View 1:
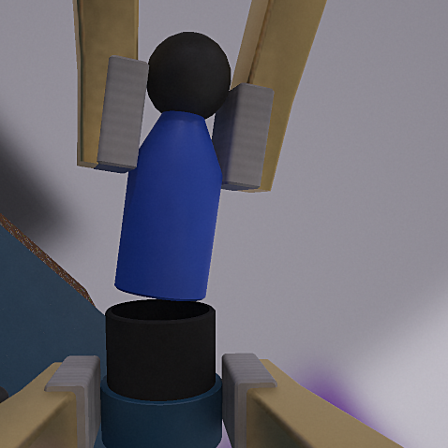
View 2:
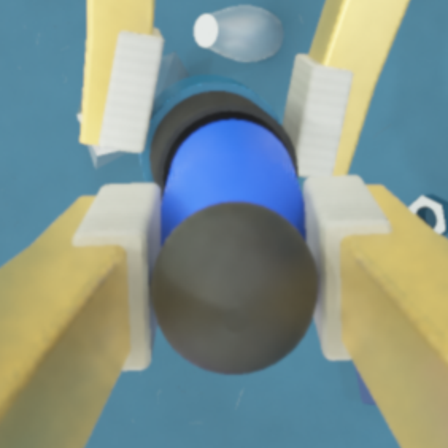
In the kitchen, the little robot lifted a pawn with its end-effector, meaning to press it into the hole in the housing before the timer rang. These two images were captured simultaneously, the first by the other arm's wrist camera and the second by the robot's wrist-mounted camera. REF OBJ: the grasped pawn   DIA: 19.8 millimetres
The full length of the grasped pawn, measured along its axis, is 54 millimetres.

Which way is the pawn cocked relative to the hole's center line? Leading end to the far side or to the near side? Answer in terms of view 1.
near side
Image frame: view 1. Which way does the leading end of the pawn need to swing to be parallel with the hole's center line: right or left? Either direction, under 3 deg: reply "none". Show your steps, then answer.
Leading end at (159, 292)
50 mm back along its center line: (191, 54)
If it were straight, that would be at (156, 48)
The difference has a component of 35.0 px right
At about 4.91 px/mm, that's 35.0 / 4.91 = 7.1 mm
Its tail end leans asin(7.1 / 50) = 8° that way, so its leading end points left
=> right
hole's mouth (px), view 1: (160, 309)
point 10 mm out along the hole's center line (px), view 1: (159, 263)
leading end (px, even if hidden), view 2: (232, 180)
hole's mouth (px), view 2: (228, 175)
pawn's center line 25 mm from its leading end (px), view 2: (233, 228)
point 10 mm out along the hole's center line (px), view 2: (238, 190)
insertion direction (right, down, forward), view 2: [-0.20, -0.07, 0.98]
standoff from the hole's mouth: 3.6 mm
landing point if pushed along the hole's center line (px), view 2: (228, 175)
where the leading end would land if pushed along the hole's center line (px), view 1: (160, 308)
